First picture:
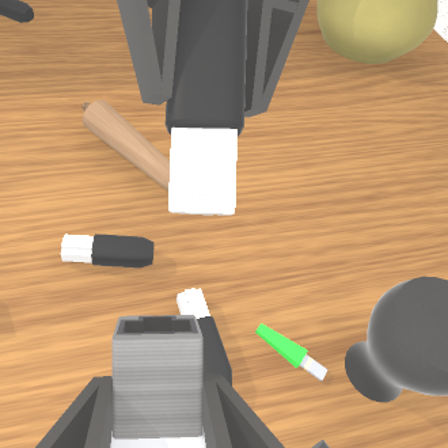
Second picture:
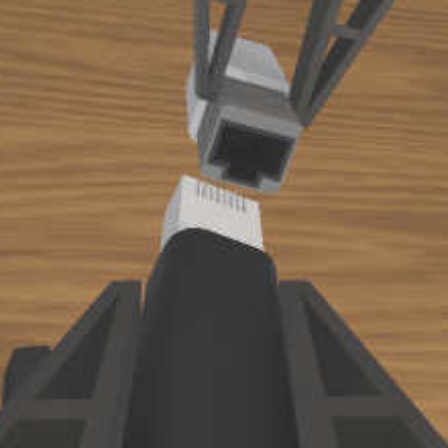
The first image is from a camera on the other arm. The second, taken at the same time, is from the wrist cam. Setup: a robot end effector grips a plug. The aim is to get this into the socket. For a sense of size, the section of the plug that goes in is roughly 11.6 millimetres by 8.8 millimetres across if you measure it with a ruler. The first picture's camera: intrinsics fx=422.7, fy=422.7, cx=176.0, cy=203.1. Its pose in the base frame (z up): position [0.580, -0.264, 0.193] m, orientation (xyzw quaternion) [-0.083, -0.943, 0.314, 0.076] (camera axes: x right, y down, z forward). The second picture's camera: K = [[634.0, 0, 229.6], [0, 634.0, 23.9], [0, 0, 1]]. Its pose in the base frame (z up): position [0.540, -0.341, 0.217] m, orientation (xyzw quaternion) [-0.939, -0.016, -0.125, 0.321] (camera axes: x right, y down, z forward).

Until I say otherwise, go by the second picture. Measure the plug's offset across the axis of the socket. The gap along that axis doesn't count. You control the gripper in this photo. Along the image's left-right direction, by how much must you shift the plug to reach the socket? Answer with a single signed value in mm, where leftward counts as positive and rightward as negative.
-7.8 mm
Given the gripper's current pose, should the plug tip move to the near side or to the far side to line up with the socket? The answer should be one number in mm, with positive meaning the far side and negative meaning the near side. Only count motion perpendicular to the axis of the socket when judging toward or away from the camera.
2.7
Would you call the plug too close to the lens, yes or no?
Yes
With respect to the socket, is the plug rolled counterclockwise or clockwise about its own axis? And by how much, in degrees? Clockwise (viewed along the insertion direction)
Clockwise, 6°
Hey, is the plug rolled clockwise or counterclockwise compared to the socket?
Clockwise
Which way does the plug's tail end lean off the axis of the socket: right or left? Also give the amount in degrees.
Left, 4°
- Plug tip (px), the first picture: [201, 213]
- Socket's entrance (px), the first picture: [157, 326]
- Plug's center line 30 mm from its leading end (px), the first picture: [206, 52]
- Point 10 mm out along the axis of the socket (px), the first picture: [157, 270]
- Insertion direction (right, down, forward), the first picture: [0.01, 1.00, 0.01]
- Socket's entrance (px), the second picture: [251, 150]
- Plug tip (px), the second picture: [211, 206]
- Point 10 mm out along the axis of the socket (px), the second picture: [258, 178]
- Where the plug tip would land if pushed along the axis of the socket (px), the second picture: [204, 145]
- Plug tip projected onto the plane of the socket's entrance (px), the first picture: [202, 323]
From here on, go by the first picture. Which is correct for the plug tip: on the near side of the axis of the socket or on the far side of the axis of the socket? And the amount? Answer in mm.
Far side, 1.7 mm
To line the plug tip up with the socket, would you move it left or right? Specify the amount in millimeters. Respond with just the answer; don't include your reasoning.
Left, 8.0 mm
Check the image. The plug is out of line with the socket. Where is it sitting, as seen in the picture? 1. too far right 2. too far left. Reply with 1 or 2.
1
